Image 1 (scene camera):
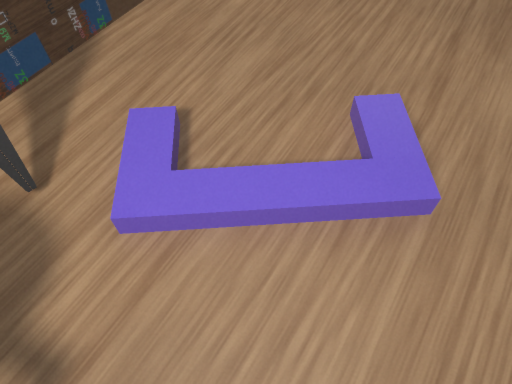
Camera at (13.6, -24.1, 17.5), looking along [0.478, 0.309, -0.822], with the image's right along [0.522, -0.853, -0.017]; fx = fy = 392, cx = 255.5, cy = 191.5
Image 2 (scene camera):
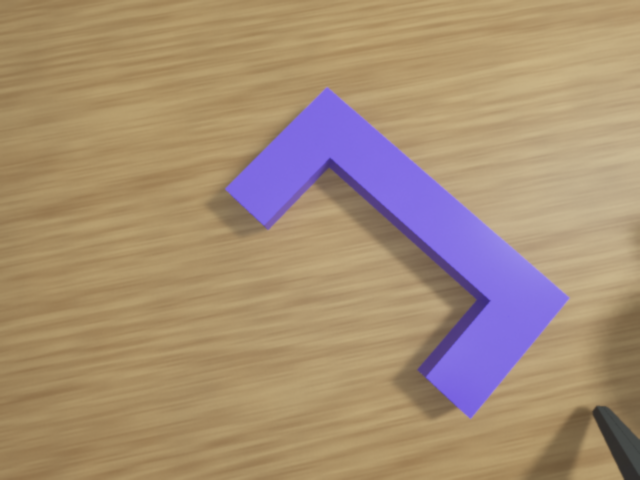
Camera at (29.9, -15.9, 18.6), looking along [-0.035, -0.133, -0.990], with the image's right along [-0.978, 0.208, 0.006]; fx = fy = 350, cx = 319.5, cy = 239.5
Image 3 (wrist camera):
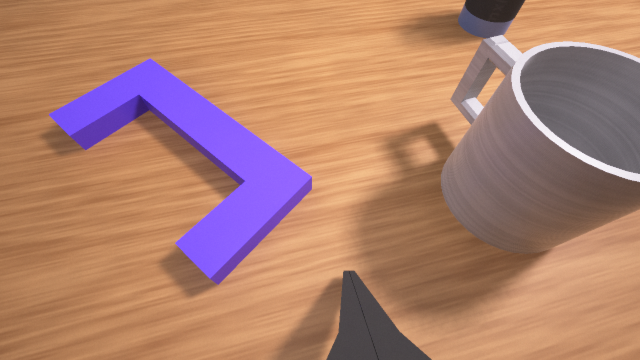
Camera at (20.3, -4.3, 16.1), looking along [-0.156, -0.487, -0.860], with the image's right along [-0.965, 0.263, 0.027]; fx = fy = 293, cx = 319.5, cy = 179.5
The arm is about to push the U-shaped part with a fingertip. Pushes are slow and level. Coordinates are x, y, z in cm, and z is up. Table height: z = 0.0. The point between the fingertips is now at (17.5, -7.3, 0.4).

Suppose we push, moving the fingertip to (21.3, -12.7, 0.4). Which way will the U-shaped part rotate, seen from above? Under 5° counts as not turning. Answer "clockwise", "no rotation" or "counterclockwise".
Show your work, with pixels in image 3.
The push goes from (348, 274) to (259, 200).
In image 3, it goes mostly left.
The center of mass is at (190, 141).
The push's line passes through the center of mass.
Pushing left, through the center of mass, slides it with almost no turn.
Answer: no rotation
